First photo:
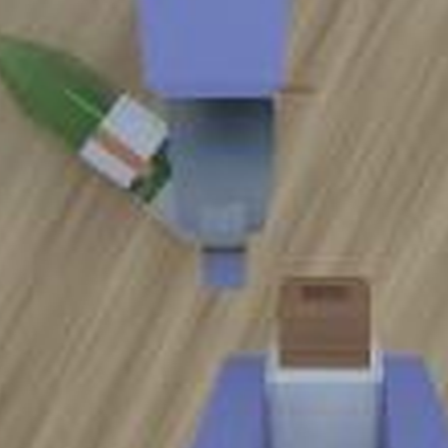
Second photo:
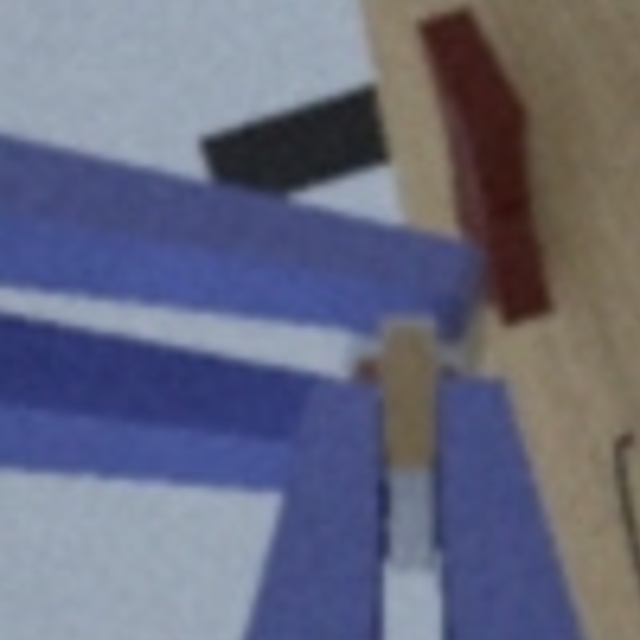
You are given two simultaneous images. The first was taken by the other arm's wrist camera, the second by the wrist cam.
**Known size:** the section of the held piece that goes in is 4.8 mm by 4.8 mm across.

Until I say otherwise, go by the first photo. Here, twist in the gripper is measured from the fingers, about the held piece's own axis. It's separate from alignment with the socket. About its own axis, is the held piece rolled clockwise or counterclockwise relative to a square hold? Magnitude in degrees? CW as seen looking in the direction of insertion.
Can't tell exactly from this view: probably between 16° clockwise and 14° counterclockwise. A closer look or another angle would help.
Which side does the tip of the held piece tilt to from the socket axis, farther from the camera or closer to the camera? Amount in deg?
Closer, 8°
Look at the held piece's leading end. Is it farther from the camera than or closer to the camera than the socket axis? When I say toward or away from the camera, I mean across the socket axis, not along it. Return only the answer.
Farther
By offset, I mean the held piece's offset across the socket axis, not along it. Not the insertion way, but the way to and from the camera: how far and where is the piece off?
1.1 mm too far from the camera
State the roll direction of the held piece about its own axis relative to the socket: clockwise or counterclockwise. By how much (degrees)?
Hard to tell from this view: somewhere between 10° clockwise and 20° counterclockwise. A closer look or another angle would help.
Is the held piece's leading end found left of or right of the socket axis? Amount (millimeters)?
Left, 11.3 mm
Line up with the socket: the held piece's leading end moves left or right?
Right
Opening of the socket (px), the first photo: [324, 291]
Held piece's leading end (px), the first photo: [224, 286]
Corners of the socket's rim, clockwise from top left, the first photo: [301, 284], [348, 284], [349, 299], [300, 299]
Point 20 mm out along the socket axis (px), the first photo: [324, 115]
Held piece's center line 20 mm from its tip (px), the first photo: [220, 107]
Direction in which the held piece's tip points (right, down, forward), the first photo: [0.00, 0.98, 0.18]
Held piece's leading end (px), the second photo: [408, 339]
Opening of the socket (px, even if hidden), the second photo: [394, 445]
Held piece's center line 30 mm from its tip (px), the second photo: [411, 515]
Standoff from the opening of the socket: 0.5 mm
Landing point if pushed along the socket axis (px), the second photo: [409, 337]
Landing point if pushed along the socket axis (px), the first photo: [224, 290]
